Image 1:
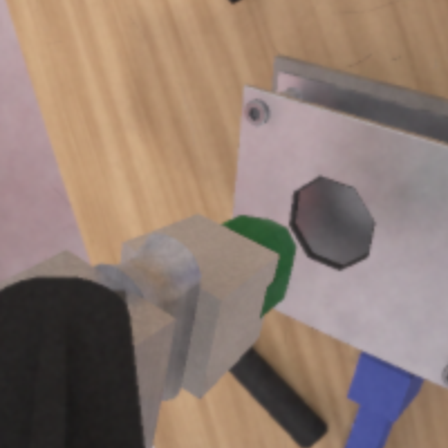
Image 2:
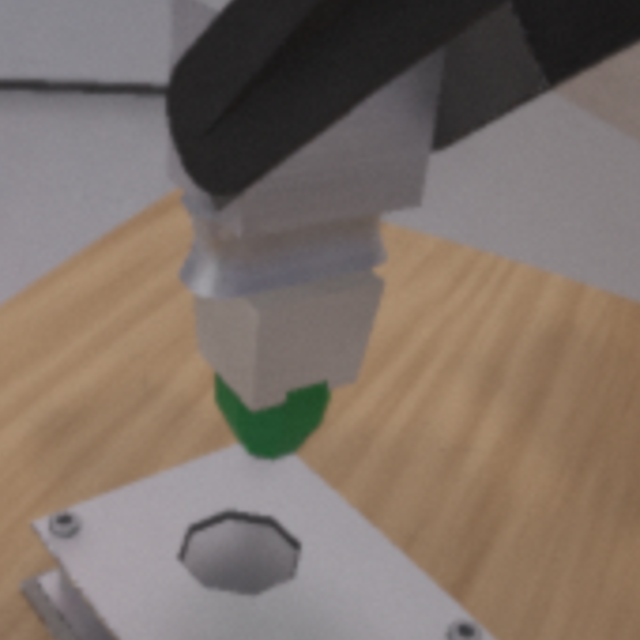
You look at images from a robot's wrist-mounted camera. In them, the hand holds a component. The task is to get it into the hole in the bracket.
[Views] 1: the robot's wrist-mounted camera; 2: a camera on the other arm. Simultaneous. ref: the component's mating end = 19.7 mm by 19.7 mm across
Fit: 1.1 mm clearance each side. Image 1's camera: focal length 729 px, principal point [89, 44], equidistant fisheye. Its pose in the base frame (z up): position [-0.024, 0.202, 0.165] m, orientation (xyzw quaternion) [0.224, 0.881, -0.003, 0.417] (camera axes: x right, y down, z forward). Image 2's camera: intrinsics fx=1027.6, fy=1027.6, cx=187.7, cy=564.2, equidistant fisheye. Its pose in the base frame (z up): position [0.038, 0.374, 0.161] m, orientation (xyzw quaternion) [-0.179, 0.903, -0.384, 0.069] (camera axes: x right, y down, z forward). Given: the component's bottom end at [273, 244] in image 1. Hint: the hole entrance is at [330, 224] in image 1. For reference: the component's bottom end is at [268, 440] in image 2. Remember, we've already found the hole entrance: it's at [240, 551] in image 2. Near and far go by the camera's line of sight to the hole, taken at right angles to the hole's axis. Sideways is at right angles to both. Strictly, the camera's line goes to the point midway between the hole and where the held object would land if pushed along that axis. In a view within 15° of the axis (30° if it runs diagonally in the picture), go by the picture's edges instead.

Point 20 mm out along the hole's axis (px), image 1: [285, 256]
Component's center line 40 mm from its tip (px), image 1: [151, 329]
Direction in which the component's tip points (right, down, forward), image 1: [0.71, -0.19, 0.68]
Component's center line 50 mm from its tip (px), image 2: [293, 193]
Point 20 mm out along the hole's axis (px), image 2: [245, 472]
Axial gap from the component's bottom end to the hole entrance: 25.1 mm
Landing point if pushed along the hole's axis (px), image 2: [260, 539]
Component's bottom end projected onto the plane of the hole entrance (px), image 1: [331, 204]
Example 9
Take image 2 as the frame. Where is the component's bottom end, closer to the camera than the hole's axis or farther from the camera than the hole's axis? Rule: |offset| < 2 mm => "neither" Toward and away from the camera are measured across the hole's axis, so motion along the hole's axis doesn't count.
Farther
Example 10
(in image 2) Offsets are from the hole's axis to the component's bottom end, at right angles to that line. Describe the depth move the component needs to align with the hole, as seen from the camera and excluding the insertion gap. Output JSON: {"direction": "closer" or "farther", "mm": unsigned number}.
{"direction": "closer", "mm": 3.7}
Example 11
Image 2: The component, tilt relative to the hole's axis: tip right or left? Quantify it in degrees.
Left, 1 degree
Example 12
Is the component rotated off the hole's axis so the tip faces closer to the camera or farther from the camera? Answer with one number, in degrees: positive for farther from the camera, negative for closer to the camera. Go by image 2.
2
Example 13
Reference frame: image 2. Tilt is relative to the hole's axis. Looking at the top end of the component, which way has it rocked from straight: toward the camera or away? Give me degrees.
Toward the camera, 2°
